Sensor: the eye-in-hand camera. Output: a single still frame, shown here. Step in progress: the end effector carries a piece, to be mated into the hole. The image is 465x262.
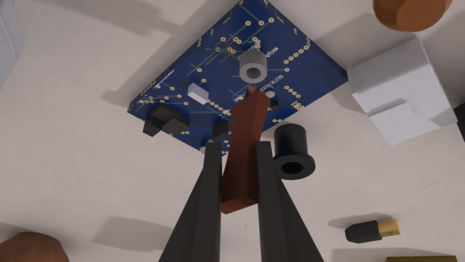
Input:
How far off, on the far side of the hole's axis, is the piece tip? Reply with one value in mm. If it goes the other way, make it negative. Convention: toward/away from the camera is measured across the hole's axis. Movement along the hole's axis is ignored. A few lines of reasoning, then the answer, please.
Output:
Tip at (253, 90), hole at (253, 73)
Gap along the axis ≈ 5.7 mm
Pushed straight in, it lands at (253, 79)
Its miss has a component of 5.9 px away from the camera
Scale that way ≈ 2.0 px/mm
Offset = 5.9 / 2.0 = 3.0 mm
So: 3.0
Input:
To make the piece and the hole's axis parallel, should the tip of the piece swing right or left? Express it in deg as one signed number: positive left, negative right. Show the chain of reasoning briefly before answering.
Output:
Tip at (253, 90)
30 mm back along its center line: (241, 159)
If it were straight, that would be at (252, 159)
The difference has a component of 10.4 px left
At about 3.2 px/mm, that's 10.4 / 3.2 = 3.2 mm
Its back end leans asin(3.2 / 30) = 6° that way, so its tip points right
So: 6
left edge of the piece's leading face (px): (245, 89)
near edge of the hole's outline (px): (253, 67)
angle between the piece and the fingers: 18 degrees
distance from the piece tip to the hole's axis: 3.0 mm
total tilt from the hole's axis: 6 degrees
